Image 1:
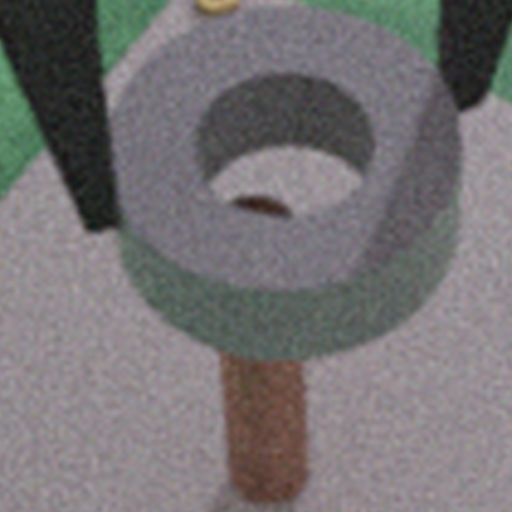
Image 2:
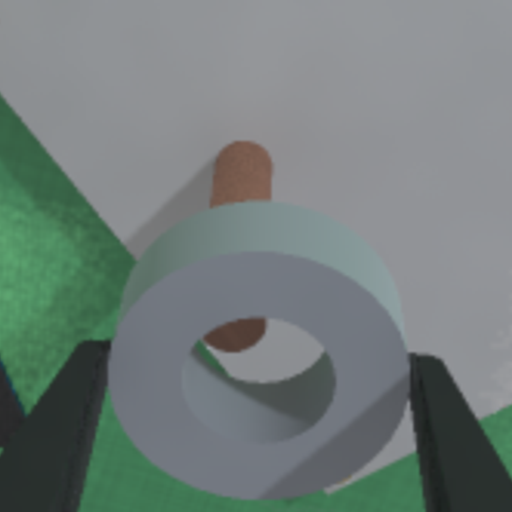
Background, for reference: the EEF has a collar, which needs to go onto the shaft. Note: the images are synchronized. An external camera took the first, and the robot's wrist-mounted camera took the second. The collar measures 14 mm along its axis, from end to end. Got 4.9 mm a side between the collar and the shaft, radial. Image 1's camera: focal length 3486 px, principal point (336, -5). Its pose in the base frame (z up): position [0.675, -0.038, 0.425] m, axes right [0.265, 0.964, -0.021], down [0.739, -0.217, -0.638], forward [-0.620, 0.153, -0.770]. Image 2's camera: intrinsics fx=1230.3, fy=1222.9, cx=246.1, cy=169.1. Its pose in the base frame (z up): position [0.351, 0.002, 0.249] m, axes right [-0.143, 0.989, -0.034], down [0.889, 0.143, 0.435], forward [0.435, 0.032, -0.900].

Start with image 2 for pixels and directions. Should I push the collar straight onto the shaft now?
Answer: No. Shift the collar 4.3 mm to the left. Then guide it straight on.
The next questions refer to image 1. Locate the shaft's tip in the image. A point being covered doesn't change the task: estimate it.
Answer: (253, 231)
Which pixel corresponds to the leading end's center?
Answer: (287, 217)
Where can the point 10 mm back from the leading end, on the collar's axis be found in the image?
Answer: (285, 164)
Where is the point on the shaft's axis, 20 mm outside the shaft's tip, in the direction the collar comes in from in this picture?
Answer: (245, 124)
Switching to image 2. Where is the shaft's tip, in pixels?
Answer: (230, 322)
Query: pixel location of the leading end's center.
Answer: (260, 324)
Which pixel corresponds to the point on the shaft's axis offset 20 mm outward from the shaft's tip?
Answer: (223, 408)
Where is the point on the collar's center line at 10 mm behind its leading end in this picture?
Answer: (259, 364)
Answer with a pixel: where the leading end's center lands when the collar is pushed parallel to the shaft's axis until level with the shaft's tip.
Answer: (260, 323)
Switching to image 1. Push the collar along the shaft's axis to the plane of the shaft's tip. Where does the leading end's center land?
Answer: (287, 218)
